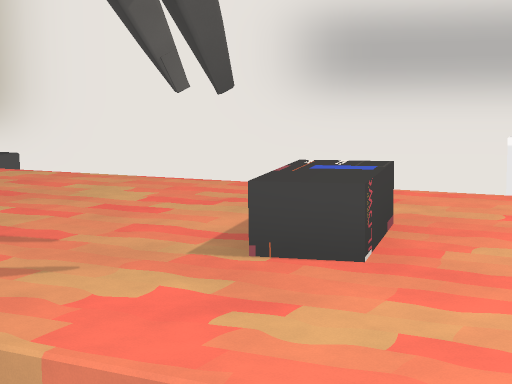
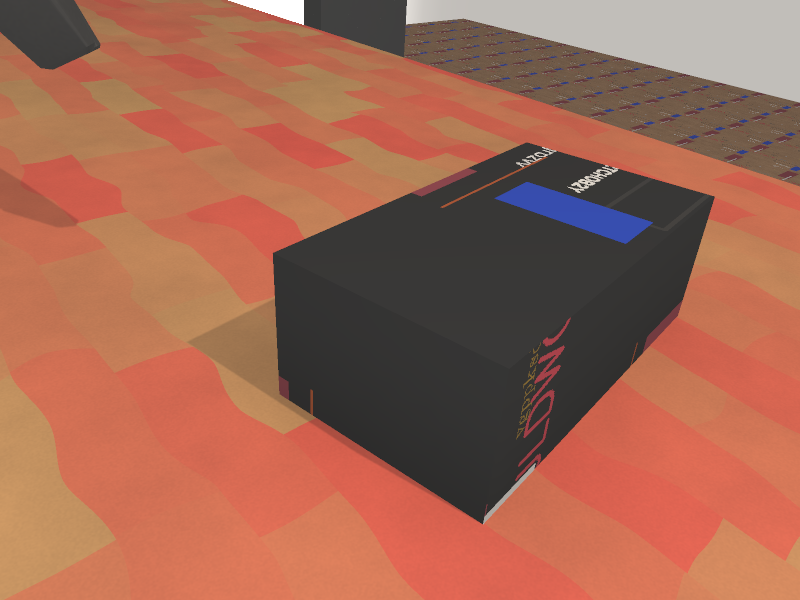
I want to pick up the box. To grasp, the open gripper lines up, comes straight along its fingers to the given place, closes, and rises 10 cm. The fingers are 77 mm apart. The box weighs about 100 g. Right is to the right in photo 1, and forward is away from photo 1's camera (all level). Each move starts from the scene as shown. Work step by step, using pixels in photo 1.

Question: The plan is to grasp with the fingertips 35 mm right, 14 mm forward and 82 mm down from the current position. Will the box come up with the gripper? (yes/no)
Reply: Open fingertips: (243, 213) and (290, 233)
Their height above the table: 19 mm
Way in: clear.
The fingers overlap it by 30 mm from their tips.
They meet a corner or a slope.
That's too steep for friction to hold.
Answer: no

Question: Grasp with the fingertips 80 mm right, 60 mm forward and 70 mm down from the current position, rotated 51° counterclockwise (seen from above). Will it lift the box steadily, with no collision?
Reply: Open fingertips: (275, 190) and (387, 193)
Their height above the table: 31 mm
Way in: clear.
The fingers overlap it by 19 mm from their tips.
Width at the pads: 70 mm
Once gripped, the pads press on it head-on.
Weight: about 100 g
Center of mass: (327, 204)
The pads can hold that.
Answer: Yes.

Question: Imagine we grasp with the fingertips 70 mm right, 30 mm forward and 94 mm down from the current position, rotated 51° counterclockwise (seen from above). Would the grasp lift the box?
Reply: Open fingertips: (260, 234) and (378, 239)
Their height above the table: 6 mm
Way in: clear.
The fingers overlap it by 46 mm from their tips.
Width at the pads: 70 mm
Once gripped, the pads press on it head-on.
Weight: about 100 g
Center of mass: (327, 204)
The pads can hold that.
Answer: Yes.

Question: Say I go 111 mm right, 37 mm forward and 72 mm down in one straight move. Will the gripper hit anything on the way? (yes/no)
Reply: Path of the gripper's tip: (203, 90) to (382, 199)
Height above the table: 101 mm to 29 mm
After 102 mm, a finger hits the box at (306, 169).
Answer: yes

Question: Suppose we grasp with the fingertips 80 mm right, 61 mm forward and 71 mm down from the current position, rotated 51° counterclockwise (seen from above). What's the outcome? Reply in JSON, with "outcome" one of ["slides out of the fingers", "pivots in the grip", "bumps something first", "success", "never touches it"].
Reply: Open fingertips: (275, 191) and (388, 195)
Their height above the table: 30 mm
Way in: clear.
The fingers overlap it by 20 mm from their tips.
Width at the pads: 70 mm
Once gripped, the pads press on it head-on.
Weight: about 100 g
Center of mass: (327, 204)
The pads can hold that.
Answer: {"outcome": "success"}

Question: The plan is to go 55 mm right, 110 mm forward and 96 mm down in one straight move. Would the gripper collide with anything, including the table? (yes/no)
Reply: Path of the gripper's tip: (203, 90) to (290, 218)
Height above the table: 101 mm to 4 mm
After 86 mm, a finger hits the box at (273, 177).
Answer: yes
